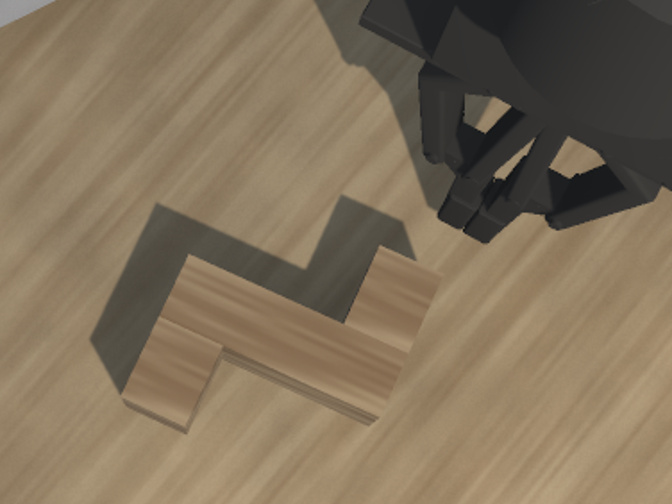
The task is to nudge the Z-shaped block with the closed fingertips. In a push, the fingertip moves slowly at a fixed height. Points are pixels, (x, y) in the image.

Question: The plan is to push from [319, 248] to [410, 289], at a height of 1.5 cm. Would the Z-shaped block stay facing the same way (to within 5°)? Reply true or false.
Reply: false

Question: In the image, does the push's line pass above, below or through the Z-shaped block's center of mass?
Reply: Above it

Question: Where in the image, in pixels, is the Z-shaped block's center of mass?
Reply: [281, 342]

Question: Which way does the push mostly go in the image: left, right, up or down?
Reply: right
